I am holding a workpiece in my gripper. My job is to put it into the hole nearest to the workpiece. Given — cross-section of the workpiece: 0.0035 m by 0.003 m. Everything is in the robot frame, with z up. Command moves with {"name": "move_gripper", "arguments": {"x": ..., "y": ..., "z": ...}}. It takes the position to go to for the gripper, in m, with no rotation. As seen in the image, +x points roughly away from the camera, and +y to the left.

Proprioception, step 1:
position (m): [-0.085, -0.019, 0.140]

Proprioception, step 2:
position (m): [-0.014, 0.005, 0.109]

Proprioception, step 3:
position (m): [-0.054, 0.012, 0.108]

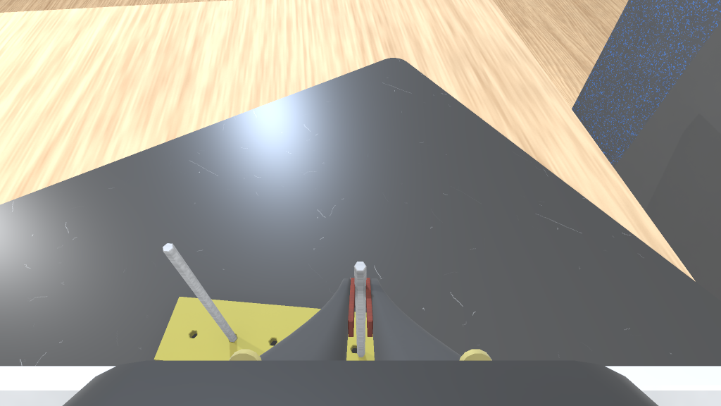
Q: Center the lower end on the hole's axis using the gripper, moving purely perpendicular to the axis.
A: {"name": "move_gripper", "arguments": {"x": -0.052, "y": 0.015, "z": 0.108}}
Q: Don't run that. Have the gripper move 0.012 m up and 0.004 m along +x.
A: {"name": "move_gripper", "arguments": {"x": -0.050, "y": 0.012, "z": 0.120}}
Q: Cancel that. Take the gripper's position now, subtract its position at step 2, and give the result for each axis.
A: [-0.040, 0.007, -0.001]
